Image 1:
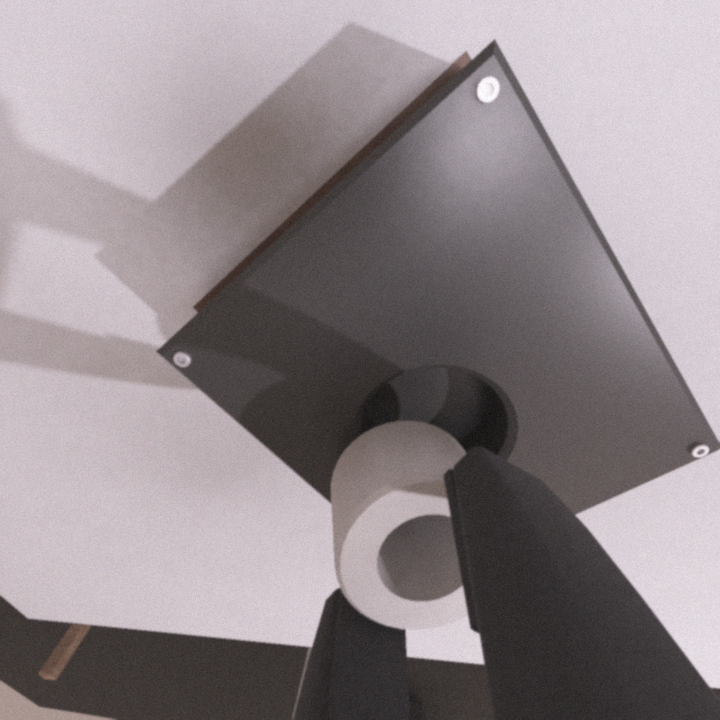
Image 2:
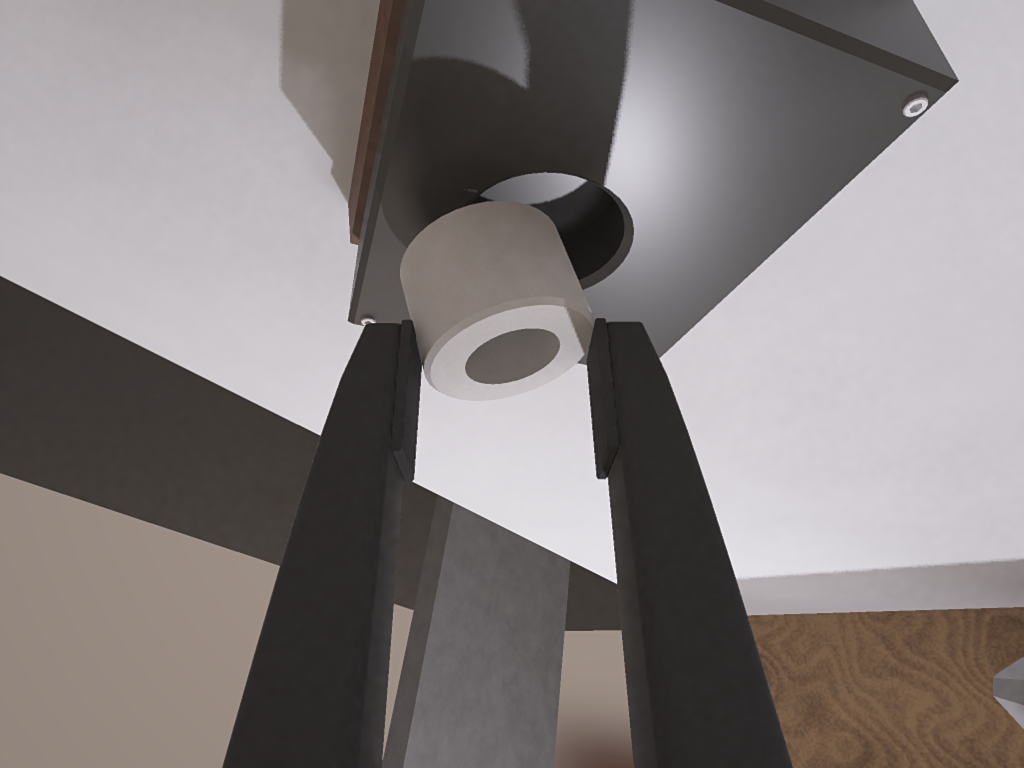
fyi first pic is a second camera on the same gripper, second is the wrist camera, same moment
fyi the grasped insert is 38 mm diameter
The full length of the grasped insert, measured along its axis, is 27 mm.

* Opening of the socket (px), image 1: [434, 436]
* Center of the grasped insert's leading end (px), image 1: [402, 487]
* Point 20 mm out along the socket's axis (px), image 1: [444, 492]
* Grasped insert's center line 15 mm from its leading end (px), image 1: [415, 523]
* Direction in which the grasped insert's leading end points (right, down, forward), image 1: [-0.10, -0.25, 0.96]
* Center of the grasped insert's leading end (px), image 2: [481, 263]
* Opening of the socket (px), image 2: [542, 243]
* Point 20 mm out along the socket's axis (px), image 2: [545, 311]
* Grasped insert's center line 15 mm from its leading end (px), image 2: [498, 314]
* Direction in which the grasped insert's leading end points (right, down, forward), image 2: [-0.28, -0.85, 0.46]
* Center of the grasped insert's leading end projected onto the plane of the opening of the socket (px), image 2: [481, 241]
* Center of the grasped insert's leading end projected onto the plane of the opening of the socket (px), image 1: [401, 469]
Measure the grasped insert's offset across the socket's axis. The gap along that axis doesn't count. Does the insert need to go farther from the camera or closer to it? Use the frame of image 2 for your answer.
Farther from the camera, by 1.1 mm.
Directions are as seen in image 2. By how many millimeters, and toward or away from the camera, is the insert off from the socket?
1.1 mm toward the camera.
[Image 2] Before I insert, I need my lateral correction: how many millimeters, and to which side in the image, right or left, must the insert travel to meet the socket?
14.4 mm, right
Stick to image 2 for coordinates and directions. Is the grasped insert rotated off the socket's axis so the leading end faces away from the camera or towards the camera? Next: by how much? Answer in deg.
1 degree towards
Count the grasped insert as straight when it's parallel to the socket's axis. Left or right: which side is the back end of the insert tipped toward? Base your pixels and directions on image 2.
Right
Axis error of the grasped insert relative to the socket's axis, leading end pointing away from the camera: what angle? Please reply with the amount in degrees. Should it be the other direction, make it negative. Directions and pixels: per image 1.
12
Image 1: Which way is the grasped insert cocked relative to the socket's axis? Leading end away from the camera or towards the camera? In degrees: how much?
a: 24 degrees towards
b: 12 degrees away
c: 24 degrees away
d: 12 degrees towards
b
